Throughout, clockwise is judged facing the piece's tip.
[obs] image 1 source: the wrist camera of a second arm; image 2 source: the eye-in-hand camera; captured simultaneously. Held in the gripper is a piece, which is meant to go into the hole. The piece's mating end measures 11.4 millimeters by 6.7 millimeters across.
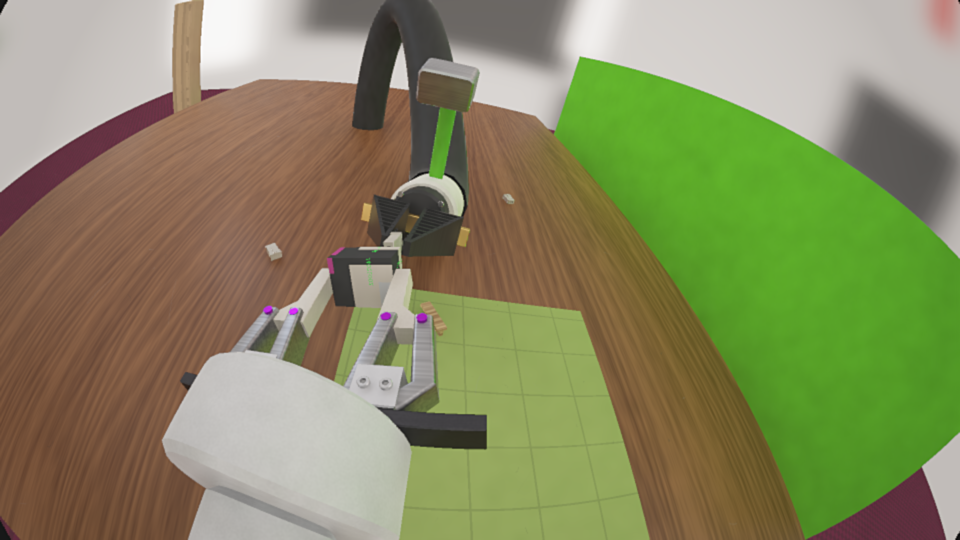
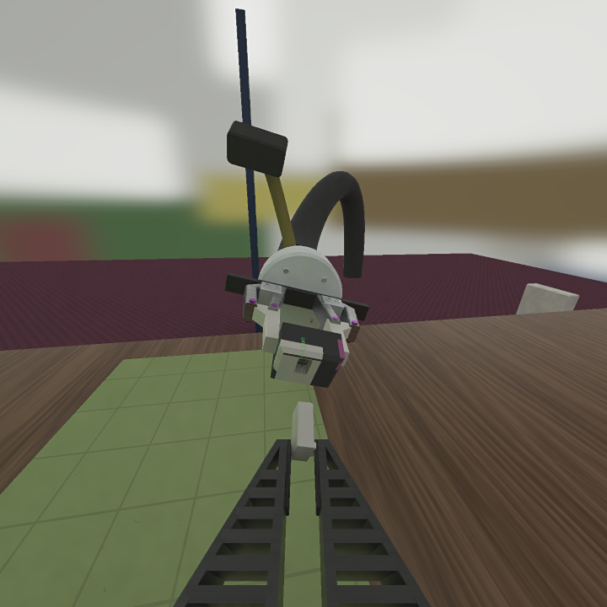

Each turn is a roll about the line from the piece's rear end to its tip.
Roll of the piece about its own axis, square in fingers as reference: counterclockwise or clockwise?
Counterclockwise
